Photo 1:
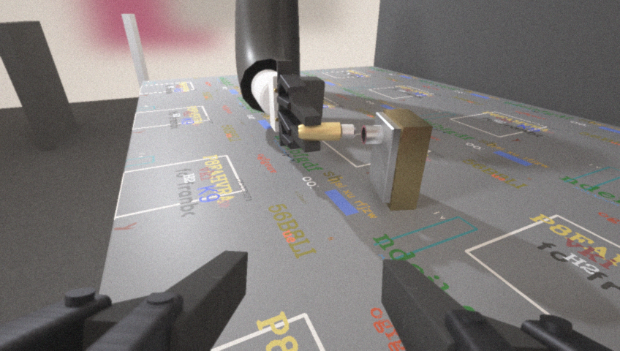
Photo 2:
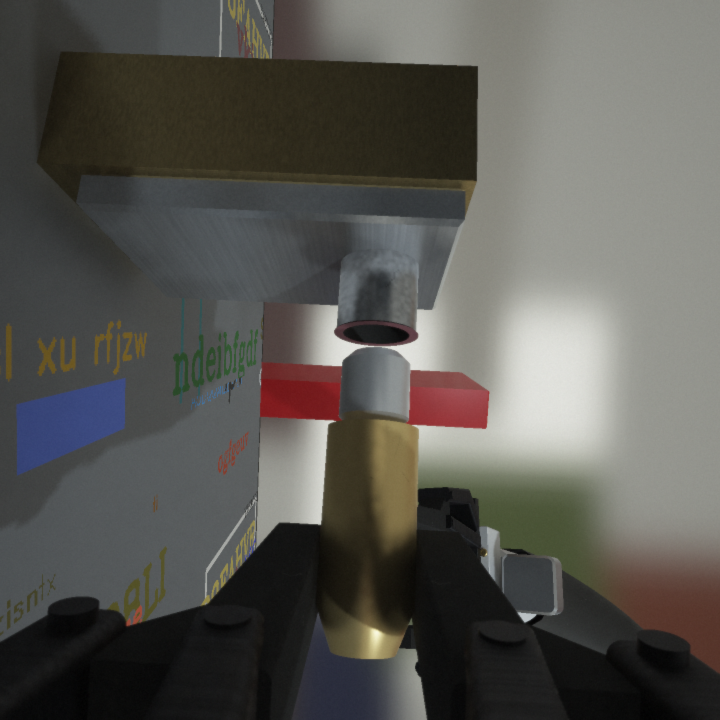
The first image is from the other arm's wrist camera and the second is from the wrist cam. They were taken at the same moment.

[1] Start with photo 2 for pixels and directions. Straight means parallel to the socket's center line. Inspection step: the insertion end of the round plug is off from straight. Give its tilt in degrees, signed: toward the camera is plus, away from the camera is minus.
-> -3°

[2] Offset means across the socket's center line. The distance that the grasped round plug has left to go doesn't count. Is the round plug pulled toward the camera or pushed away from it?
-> pulled
